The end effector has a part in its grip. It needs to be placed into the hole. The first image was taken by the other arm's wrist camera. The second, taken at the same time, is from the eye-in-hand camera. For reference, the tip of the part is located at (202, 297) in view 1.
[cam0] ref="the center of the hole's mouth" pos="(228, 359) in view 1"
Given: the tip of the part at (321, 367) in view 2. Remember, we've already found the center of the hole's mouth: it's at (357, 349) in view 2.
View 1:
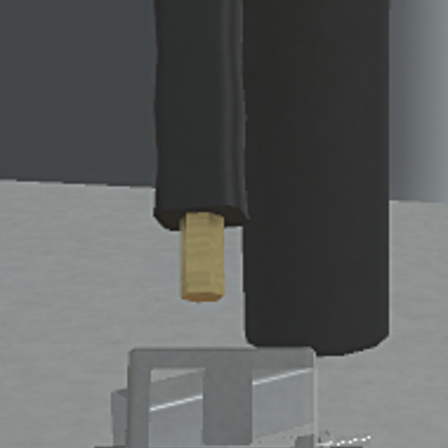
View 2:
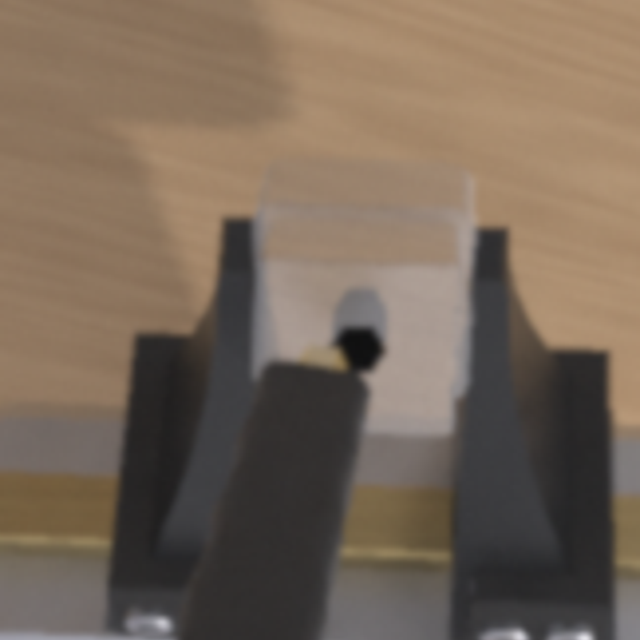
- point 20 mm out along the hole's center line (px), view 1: (231, 182)
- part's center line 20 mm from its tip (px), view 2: (297, 458)
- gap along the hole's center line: 7.1 mm
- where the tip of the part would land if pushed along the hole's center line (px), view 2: (325, 334)
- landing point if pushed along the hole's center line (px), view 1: (201, 360)

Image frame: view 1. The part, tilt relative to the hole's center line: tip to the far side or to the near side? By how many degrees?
4 degrees to the near side

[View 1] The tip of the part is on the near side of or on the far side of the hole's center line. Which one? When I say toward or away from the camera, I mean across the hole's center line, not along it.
far side

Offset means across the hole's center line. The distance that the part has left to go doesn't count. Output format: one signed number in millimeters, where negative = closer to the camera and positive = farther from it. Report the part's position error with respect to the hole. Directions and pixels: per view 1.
1.8

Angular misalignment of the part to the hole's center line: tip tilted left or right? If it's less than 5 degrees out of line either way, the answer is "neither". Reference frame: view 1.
neither

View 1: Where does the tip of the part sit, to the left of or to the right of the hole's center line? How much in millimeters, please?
3.0 mm left

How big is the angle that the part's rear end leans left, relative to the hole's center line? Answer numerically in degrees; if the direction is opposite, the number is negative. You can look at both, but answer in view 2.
3

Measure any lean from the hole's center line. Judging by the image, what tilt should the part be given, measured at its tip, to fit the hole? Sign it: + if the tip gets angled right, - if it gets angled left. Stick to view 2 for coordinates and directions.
-3°
